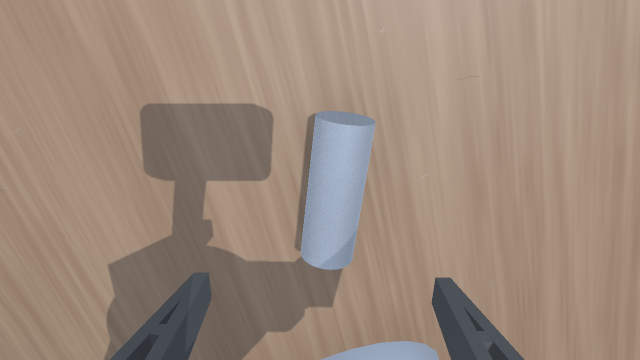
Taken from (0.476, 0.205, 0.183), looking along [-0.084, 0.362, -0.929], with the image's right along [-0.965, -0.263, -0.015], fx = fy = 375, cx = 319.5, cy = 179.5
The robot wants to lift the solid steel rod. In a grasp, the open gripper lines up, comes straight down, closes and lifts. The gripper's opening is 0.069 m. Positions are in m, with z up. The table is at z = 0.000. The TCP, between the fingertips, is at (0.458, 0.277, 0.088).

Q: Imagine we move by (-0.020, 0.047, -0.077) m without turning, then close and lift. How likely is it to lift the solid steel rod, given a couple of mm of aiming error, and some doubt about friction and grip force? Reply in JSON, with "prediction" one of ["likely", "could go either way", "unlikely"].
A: {"prediction": "unlikely"}

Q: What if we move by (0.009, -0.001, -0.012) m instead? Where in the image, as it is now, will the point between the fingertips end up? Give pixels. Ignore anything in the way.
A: (297, 257)

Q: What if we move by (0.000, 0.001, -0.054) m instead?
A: (322, 211)

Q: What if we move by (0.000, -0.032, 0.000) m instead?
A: (352, 196)

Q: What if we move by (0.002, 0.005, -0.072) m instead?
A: (315, 201)
